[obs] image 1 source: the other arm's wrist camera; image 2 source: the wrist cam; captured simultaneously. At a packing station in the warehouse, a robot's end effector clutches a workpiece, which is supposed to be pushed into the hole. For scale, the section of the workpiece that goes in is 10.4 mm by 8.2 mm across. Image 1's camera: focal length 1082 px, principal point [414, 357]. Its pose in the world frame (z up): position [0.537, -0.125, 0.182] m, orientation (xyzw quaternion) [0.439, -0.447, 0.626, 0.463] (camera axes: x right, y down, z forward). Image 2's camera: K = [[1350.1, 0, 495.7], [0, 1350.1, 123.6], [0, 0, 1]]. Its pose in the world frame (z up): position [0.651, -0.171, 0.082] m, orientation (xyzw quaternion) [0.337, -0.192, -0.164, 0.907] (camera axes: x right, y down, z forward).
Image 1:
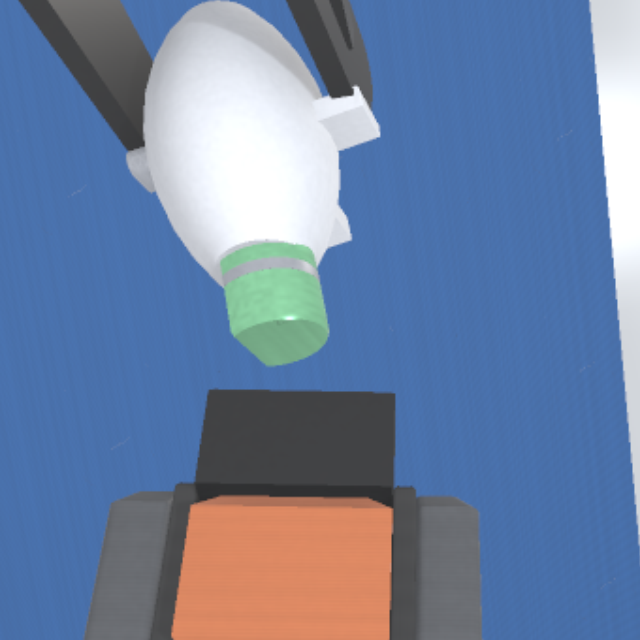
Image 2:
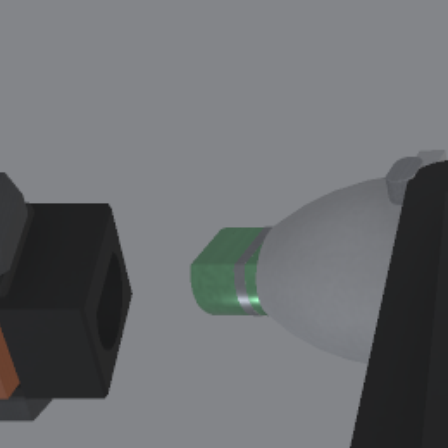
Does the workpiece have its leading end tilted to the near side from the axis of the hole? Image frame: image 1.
no

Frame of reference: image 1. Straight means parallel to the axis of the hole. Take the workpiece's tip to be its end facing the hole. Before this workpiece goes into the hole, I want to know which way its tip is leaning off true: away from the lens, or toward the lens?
Away from the lens

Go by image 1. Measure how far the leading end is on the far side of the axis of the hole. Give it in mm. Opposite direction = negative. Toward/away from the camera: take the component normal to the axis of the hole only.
+2.0

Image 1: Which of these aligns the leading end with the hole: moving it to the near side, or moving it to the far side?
near side

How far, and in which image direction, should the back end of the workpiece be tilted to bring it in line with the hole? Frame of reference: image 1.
14° to the right

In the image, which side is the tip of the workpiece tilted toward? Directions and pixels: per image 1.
Right

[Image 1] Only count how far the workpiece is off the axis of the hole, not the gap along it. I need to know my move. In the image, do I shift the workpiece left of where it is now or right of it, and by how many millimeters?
Right of it, 3.6 mm

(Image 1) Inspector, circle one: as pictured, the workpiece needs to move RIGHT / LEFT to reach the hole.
Right

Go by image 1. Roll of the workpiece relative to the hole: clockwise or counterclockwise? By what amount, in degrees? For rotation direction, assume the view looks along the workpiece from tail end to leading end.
clockwise, 18°
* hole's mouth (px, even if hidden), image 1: [307, 438]
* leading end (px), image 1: [277, 343]
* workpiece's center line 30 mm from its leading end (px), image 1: [235, 101]
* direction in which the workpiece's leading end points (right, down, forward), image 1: [0.21, 0.89, -0.41]
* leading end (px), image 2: [211, 268]
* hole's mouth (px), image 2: [109, 300]
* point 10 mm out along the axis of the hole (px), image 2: [197, 300]
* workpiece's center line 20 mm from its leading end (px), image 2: [376, 268]
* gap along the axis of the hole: 11.8 mm
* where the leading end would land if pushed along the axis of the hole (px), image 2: [106, 268]
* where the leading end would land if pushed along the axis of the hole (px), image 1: [266, 446]

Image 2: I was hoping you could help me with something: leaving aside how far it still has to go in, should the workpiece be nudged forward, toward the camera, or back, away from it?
back

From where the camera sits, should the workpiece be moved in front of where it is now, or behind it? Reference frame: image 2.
behind
